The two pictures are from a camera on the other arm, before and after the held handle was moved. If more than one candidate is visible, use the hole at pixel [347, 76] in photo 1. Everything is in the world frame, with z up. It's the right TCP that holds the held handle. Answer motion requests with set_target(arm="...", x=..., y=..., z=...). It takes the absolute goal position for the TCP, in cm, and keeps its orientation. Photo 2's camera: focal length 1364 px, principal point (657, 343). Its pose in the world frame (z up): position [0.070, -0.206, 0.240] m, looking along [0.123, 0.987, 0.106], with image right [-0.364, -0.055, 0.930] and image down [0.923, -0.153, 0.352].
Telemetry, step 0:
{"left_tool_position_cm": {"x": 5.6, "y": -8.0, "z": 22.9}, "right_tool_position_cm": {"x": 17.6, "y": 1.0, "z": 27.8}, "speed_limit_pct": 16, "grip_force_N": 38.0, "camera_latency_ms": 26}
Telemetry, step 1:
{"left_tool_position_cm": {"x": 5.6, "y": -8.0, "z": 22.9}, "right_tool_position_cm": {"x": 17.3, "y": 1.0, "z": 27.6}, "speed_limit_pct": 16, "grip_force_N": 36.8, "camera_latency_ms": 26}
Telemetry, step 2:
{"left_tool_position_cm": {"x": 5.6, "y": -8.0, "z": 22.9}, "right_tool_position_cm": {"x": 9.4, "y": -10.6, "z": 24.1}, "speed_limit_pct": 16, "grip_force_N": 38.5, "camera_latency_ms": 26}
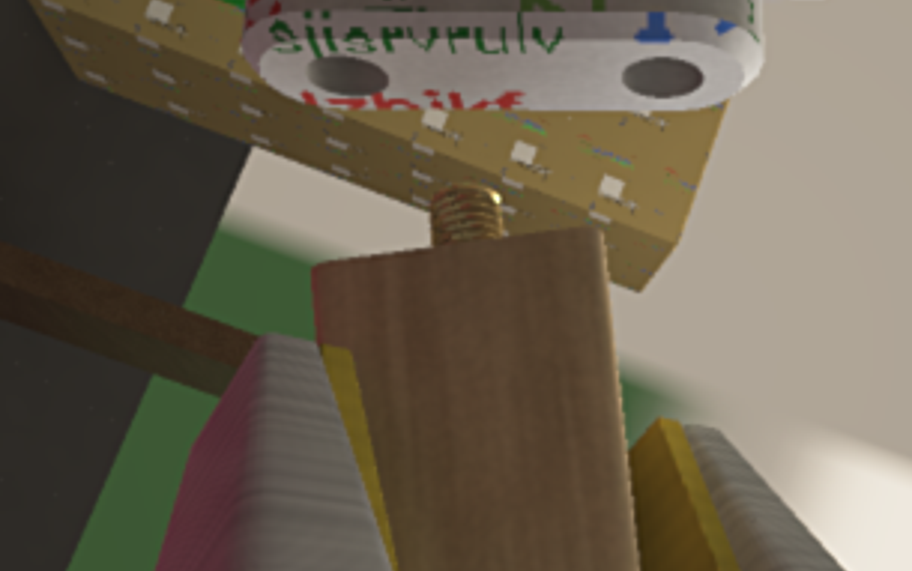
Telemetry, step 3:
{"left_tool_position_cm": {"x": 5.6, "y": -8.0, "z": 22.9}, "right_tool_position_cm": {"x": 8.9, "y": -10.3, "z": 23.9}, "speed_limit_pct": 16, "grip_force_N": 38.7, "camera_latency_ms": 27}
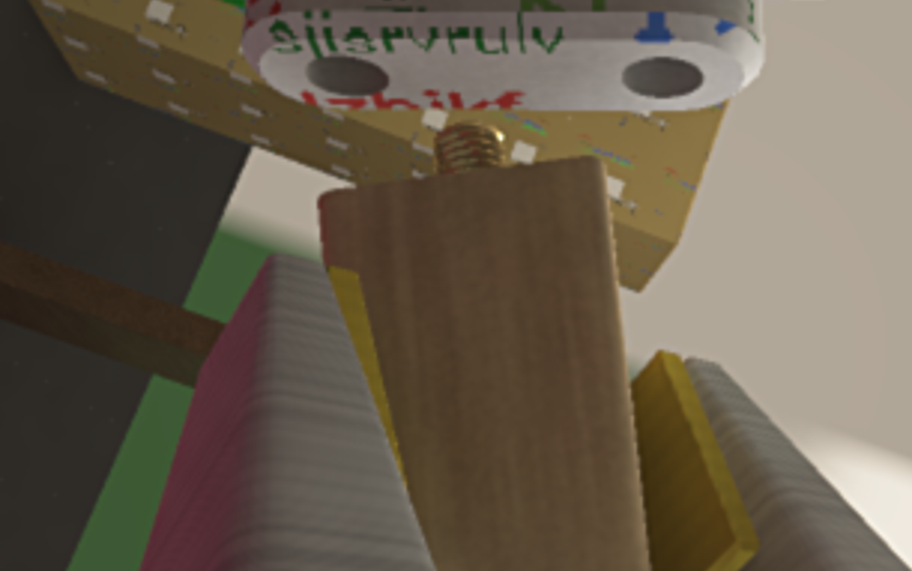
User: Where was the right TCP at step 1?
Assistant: {"x": 17.3, "y": 1.0, "z": 27.6}

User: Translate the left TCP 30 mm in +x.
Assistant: set_target(arm="left", x=8.6, y=-8.0, z=22.9)

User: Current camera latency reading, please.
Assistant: 27 ms
